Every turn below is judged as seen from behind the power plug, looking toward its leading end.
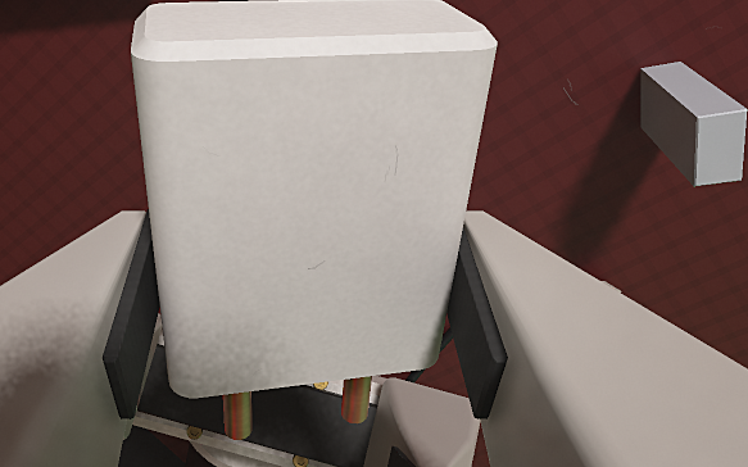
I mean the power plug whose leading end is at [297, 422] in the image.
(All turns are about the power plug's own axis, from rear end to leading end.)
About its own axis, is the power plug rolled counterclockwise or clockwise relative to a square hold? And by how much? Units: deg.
Counterclockwise, 10°
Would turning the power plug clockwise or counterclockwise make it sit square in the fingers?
Clockwise
